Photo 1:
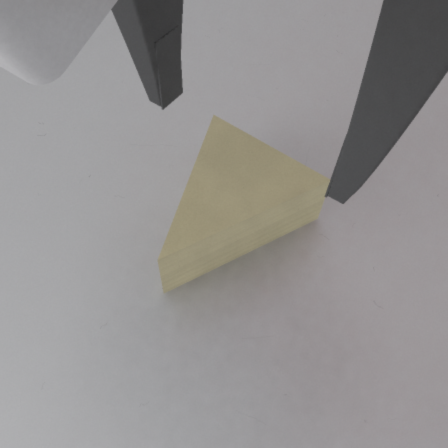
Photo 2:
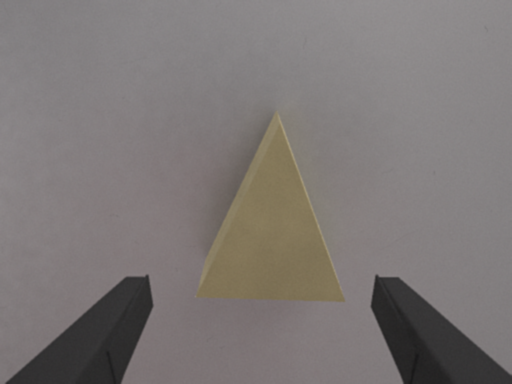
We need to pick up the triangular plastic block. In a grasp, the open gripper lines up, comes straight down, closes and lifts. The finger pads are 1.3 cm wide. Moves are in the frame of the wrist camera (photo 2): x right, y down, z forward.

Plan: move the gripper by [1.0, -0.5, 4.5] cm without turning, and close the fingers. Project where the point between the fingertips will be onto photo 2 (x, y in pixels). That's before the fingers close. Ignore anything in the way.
[281, 252]

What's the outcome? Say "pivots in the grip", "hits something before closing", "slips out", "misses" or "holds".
holds

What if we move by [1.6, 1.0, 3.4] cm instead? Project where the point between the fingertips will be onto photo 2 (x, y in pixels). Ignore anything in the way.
[295, 289]
